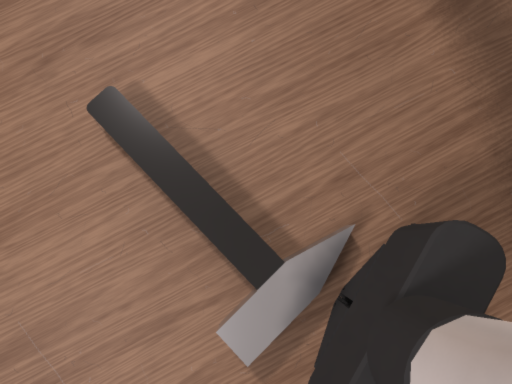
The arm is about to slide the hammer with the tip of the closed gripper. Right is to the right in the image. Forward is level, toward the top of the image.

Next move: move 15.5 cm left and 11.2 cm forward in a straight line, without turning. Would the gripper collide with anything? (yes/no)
yes
